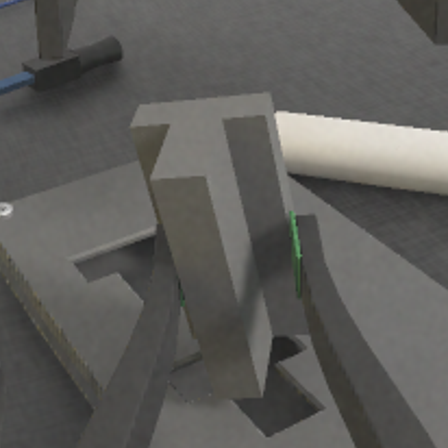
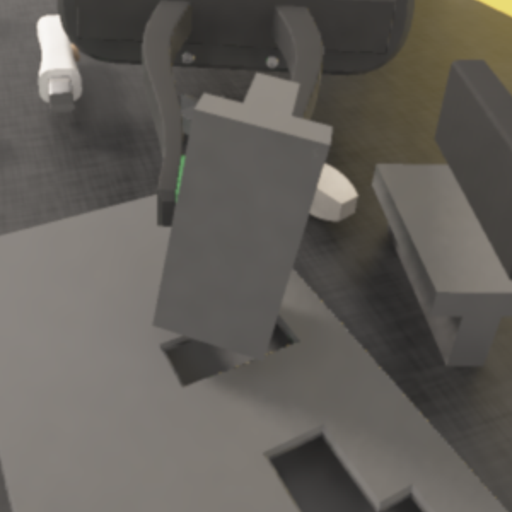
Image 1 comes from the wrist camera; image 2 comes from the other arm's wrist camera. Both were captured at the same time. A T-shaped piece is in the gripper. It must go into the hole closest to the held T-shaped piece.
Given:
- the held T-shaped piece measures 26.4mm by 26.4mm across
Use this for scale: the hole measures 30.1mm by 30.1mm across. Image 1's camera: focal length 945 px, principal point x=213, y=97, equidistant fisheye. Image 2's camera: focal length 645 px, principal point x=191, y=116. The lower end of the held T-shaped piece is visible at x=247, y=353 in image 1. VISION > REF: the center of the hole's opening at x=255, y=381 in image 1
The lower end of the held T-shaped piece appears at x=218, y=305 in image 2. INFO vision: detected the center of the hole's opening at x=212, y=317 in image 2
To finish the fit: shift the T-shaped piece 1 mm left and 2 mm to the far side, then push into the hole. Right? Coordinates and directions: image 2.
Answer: No. Swing the T-shaped piece's tail end 8° left and 3° to the near side, pivoting on its tip. Turn it 40° counterclockwise, as seen from its tail end. Then make that move, and slide it straight in.
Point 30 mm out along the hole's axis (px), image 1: x=249, y=272
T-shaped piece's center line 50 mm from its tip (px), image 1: x=198, y=164
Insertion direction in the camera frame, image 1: [0.06, 0.90, 0.43]
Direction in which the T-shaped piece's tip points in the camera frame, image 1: [0.20, 0.86, 0.48]
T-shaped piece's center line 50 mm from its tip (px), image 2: x=263, y=127
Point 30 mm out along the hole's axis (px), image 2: x=218, y=223
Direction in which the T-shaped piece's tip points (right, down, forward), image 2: [-0.17, 0.88, 0.44]
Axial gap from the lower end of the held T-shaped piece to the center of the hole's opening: 7 mm
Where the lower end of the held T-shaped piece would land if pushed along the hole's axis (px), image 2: x=217, y=324
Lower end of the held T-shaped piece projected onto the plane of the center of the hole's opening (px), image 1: x=248, y=375
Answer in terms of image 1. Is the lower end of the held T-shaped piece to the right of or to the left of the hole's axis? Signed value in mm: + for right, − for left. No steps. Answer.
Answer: -1
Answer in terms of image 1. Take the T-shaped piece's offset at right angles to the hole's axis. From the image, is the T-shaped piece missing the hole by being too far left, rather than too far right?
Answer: Yes
